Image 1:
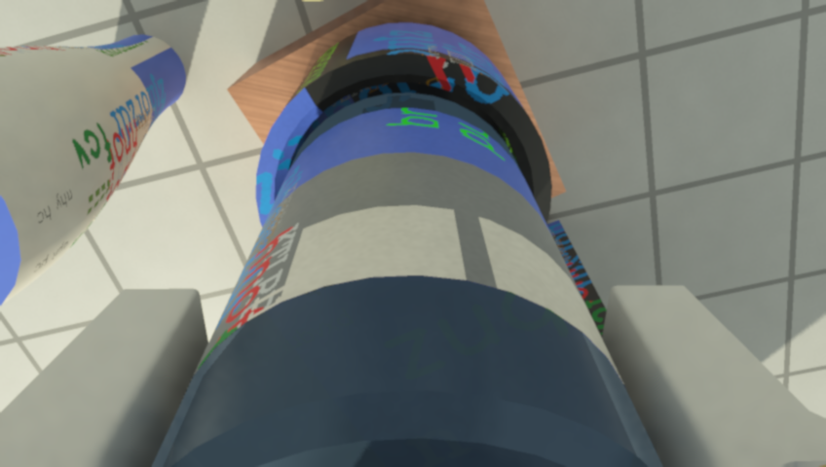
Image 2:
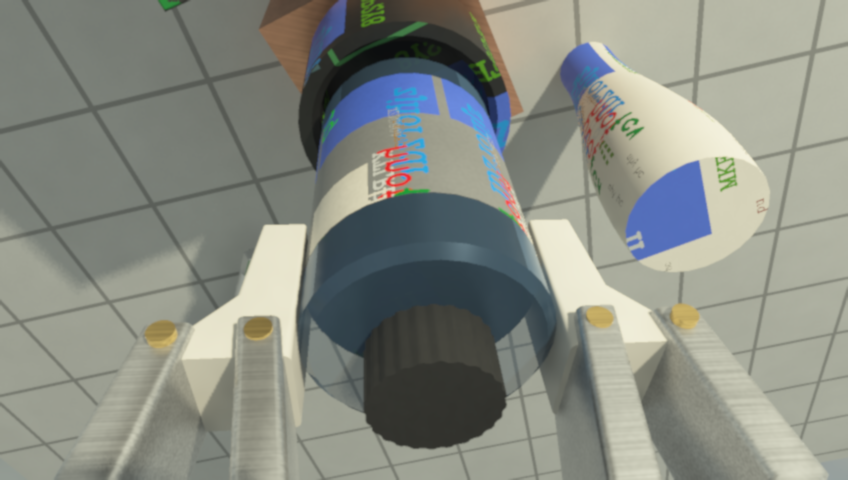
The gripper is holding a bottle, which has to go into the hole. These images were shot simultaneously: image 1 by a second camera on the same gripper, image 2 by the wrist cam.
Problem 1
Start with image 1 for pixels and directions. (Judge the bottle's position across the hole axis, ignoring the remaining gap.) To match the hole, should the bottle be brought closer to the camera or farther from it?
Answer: Farther
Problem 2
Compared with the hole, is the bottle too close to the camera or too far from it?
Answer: Too close
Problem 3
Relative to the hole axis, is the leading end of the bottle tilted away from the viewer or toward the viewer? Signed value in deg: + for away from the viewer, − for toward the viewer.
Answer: 0.0
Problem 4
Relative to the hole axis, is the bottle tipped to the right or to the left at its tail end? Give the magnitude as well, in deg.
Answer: 0.2 deg right
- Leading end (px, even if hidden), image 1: [404, 206]
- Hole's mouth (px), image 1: [404, 204]
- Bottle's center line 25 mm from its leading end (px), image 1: [405, 273]
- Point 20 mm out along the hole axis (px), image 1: [404, 253]
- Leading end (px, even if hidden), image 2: [406, 135]
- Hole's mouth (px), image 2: [405, 127]
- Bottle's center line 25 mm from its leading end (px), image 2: [411, 184]
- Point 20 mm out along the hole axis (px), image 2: [410, 164]
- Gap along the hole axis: 3.0 mm
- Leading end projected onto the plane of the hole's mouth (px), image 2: [405, 130]
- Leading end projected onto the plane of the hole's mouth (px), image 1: [404, 200]
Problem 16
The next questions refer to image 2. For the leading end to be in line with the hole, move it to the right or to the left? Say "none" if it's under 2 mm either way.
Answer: none
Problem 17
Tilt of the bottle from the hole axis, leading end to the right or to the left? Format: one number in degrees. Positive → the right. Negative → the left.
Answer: +0.2
